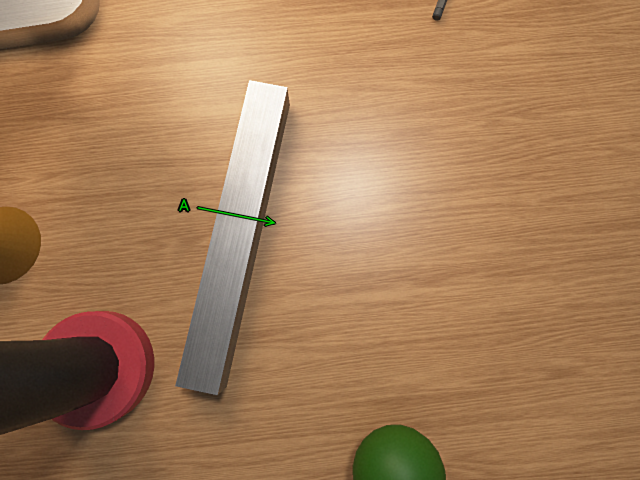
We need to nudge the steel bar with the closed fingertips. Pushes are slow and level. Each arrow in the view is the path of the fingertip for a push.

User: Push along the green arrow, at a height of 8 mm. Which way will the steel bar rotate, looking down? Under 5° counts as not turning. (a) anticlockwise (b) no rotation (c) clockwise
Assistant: c
